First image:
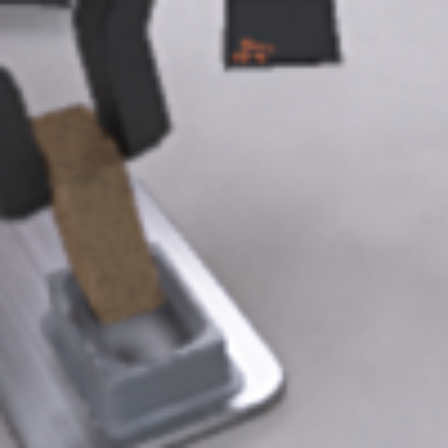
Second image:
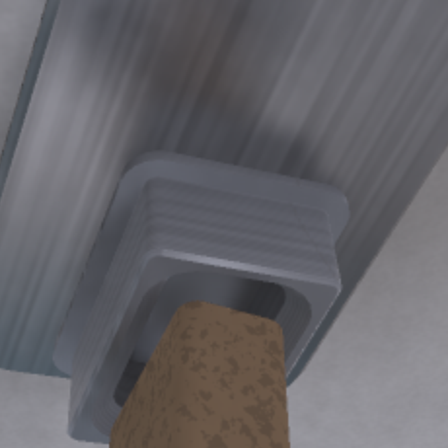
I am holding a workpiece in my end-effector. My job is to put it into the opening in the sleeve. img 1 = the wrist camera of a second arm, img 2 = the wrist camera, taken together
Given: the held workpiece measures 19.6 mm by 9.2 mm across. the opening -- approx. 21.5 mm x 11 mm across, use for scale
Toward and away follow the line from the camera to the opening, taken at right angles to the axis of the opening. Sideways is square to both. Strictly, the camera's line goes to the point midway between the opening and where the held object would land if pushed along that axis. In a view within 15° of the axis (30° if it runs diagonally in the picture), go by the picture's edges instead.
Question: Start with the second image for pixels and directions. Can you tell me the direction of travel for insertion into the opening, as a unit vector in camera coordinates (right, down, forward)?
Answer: [-0.08, -0.58, 0.81]
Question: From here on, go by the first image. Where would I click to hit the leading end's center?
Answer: (115, 282)
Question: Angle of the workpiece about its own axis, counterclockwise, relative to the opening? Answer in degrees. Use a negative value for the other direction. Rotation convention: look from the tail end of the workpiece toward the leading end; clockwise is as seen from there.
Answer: -3
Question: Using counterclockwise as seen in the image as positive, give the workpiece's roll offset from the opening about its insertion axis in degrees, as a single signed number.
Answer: -3
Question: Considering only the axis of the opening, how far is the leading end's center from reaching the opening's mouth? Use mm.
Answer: 2.9 mm
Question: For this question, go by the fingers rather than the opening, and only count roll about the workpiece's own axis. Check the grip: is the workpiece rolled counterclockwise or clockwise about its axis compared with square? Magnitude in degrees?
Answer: 20° clockwise
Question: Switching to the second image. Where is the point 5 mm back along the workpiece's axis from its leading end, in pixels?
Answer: (192, 429)
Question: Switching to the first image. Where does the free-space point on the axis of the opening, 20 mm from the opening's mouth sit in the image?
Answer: (114, 193)
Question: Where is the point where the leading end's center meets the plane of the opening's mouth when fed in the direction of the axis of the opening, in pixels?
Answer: (118, 298)
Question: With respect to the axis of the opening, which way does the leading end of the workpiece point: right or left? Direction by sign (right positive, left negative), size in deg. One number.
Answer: 5
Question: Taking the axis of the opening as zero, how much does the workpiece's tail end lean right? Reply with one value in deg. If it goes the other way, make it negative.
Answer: -5
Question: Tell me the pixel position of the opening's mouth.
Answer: (133, 304)
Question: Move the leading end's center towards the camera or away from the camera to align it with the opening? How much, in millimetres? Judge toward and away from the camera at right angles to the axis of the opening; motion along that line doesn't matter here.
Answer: 2.2 mm towards
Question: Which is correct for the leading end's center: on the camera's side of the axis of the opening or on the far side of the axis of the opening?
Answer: far side
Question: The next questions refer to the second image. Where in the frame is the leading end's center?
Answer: (193, 377)
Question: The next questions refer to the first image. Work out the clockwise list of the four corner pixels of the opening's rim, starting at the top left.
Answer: (71, 278), (143, 254), (199, 332), (123, 359)
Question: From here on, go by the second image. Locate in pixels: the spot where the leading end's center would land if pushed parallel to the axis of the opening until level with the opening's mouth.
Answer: (192, 348)
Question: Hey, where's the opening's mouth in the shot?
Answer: (197, 367)
